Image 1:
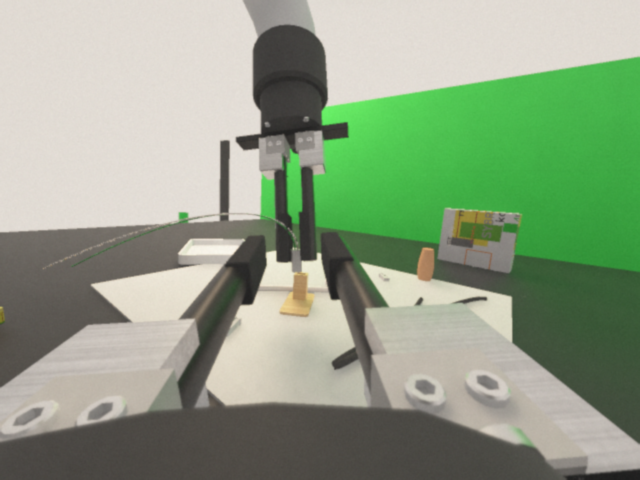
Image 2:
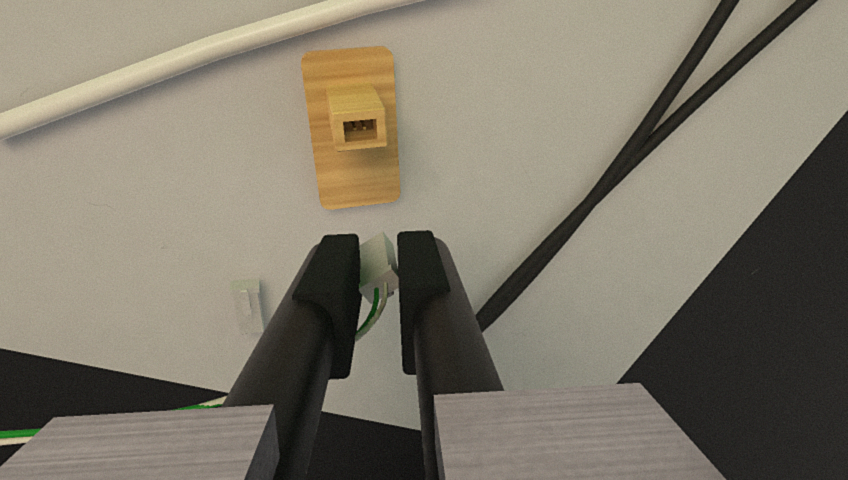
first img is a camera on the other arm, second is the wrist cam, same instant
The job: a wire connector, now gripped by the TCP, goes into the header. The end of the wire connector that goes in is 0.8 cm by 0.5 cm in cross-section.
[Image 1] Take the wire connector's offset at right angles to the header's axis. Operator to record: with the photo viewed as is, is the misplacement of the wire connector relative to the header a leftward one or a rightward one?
Leftward
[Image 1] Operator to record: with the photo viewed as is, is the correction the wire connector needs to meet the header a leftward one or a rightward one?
Rightward
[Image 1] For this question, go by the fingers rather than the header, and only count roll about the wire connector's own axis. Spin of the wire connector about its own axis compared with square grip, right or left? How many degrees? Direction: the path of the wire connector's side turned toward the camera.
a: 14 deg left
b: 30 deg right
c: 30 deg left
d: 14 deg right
b
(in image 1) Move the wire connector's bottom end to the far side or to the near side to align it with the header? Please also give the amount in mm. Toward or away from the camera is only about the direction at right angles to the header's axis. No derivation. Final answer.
Far side, 28.0 mm
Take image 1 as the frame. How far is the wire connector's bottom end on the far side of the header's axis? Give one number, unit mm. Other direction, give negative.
-28.0
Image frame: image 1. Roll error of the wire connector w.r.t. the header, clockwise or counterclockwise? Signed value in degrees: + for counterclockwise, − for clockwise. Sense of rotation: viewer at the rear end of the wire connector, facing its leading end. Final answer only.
+30
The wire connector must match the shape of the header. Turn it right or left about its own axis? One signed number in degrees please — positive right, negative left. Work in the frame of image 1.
-30
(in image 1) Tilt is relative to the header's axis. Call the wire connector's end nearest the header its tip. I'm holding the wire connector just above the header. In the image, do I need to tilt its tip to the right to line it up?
No
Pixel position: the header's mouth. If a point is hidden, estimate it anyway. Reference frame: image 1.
(301, 273)
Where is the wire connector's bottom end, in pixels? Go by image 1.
(296, 271)
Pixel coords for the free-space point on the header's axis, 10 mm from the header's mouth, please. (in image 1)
(301, 263)
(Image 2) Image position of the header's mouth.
(360, 130)
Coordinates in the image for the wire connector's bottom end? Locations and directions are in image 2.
(375, 244)
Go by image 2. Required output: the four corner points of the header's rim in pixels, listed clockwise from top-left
(342, 121), (376, 118), (377, 139), (345, 142)
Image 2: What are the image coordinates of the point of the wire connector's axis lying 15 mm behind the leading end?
(379, 276)
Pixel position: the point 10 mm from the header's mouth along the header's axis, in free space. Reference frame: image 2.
(365, 144)
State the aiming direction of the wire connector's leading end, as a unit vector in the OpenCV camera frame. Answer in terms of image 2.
[-0.14, -0.50, 0.86]
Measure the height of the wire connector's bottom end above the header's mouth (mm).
10.1 mm
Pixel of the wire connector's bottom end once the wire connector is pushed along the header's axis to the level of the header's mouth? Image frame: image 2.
(370, 226)
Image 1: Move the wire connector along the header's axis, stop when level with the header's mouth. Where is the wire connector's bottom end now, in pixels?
(296, 282)
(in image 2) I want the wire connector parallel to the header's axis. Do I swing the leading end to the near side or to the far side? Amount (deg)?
Near side, 2 deg
